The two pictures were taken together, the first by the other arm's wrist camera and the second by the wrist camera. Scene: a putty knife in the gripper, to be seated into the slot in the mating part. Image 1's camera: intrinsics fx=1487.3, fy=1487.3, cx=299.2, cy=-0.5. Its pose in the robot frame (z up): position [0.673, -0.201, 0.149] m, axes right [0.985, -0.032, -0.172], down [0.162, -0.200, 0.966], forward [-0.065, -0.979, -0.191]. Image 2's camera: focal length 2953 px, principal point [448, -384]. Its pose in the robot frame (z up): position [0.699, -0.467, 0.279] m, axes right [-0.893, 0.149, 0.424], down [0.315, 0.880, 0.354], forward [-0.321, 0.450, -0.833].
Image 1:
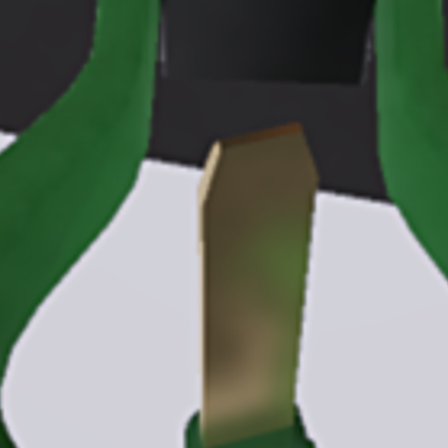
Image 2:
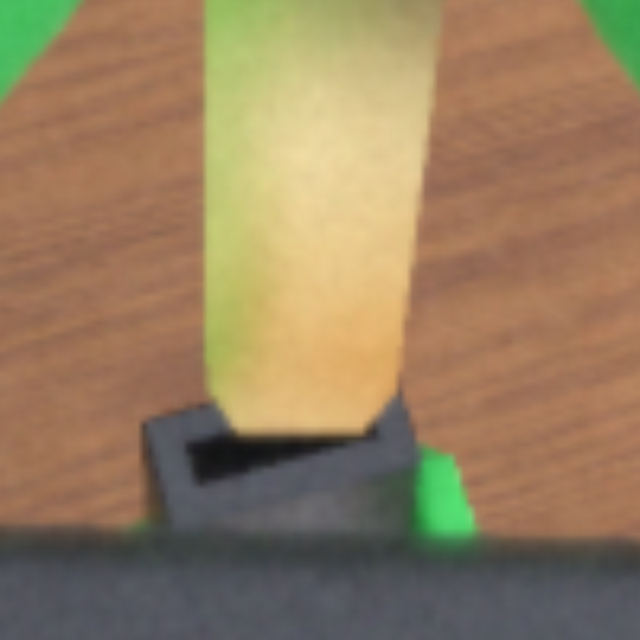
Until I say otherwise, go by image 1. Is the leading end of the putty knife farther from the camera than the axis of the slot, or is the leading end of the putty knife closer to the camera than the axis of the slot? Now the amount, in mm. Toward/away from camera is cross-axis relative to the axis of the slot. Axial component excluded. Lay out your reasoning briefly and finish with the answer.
Image 1: leading end at [259, 135], slot at [264, 47]
Image 2: leading end at [298, 424], slot at [282, 439]
Let g be the gap along the axis, d the offset away from image 1's camera, and s the offset to the right in image 1
s ≈ 0.0 mm
In image 1 it looks 8.2 mm out along the axis: 0.61 g - 0.79 d = 8.2
In image 2 it looks 1.0 mm out along the axis: 0.37 g + 0.87 d - 0.32 s = 1.0
Solving: g = 9.6 mm, d = -2.9 mm
Answer: Closer, 2.9 mm

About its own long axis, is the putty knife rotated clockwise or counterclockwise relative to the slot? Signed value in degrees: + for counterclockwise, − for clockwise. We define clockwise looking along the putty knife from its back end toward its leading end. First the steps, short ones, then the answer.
Across its leading end, its midline runs from [218, 145] to [300, 126]
Matched to the slot, that would run from [216, 134] to [302, 137]
So it's rolled about 17° clockwise
Answer: -17
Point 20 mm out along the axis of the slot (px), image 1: [257, 170]
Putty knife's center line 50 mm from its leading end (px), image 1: [249, 374]
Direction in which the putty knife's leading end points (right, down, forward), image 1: [0.05, -0.64, -0.77]
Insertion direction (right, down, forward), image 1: [0.05, -0.64, -0.77]
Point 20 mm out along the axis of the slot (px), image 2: [290, 315]
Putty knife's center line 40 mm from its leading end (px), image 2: [316, 134]
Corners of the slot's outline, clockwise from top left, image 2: [184, 442], [366, 393], [379, 436], [195, 486]
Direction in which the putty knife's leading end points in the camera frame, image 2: [-0.06, 0.60, 0.79]
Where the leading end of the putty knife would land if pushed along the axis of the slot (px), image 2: [294, 480]
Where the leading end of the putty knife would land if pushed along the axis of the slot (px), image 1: [263, 73]
